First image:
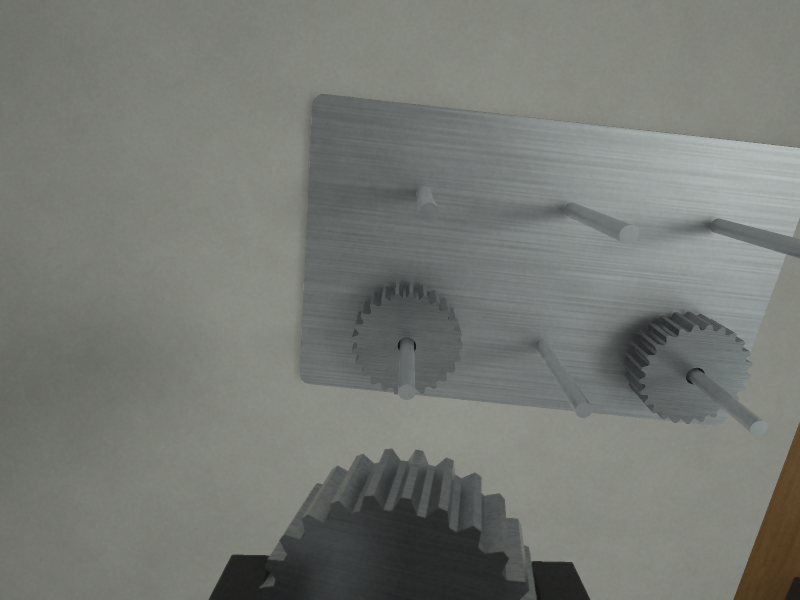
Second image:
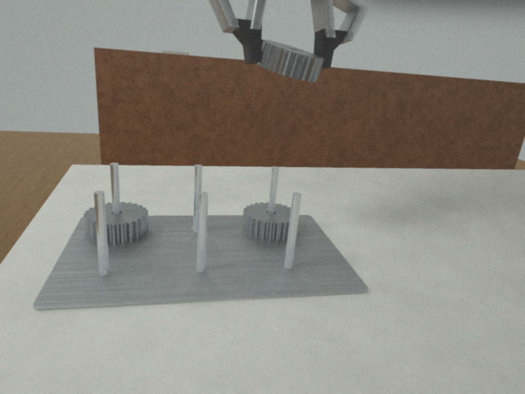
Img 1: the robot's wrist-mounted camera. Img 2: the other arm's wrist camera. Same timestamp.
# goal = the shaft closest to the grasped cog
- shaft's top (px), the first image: [406, 392]
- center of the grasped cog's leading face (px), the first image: [408, 561]
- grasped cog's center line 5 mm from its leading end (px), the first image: [403, 580]
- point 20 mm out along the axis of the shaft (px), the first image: [406, 425]
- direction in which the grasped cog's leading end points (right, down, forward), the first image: [0.17, -0.15, 0.97]
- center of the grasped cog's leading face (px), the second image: [286, 71]
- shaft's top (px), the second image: [275, 167]
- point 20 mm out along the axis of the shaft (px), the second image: [277, 143]
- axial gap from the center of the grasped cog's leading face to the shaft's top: 73.9 mm
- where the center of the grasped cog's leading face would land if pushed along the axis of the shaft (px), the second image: [276, 169]
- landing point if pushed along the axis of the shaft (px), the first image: [408, 381]
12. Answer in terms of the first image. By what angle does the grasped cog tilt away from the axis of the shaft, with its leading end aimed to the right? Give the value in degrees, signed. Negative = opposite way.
8.7
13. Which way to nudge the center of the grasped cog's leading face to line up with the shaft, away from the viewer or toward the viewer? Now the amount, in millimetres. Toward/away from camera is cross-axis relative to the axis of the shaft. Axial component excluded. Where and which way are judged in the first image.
away, 4.3 mm
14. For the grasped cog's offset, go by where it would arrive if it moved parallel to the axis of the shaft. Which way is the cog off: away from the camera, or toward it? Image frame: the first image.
toward
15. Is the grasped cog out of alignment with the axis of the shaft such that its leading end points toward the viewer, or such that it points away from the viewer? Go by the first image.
away
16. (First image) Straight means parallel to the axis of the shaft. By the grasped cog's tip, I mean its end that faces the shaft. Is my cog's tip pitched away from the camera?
Yes.
